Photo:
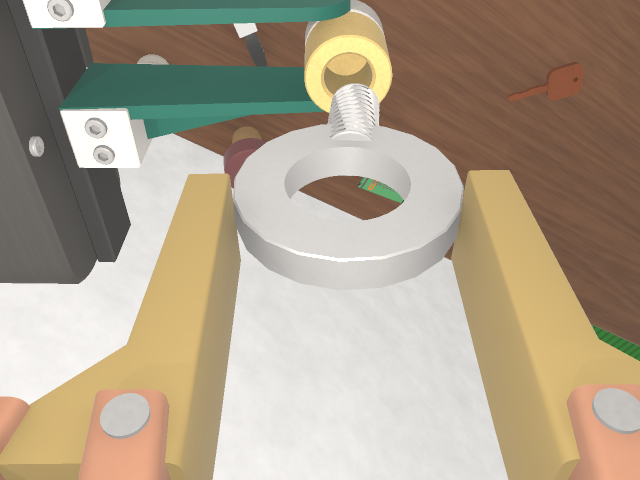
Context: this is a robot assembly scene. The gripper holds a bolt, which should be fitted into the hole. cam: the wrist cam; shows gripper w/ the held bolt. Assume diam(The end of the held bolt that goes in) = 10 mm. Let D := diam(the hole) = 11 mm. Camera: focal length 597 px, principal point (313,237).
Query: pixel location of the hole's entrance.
(348,78)
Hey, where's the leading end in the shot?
(355,104)
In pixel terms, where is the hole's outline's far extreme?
(350,100)
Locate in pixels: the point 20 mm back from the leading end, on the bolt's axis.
(350,159)
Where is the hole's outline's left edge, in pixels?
(324,81)
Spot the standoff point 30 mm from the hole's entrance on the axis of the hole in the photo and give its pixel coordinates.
(355,150)
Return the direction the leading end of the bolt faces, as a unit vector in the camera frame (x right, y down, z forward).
[0.10, -0.66, 0.75]
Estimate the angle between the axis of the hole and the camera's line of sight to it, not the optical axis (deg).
26
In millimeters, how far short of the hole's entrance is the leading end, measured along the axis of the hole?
17.0 mm
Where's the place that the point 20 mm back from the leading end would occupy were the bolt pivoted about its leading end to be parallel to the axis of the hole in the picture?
(361,159)
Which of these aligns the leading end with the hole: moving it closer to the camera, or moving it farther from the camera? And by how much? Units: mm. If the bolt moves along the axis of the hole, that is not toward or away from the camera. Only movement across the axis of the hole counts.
2.6 mm farther
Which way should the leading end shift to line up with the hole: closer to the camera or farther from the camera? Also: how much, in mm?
2.6 mm farther
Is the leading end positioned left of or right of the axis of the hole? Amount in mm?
0.8 mm right
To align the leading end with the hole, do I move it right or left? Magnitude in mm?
0.8 mm left
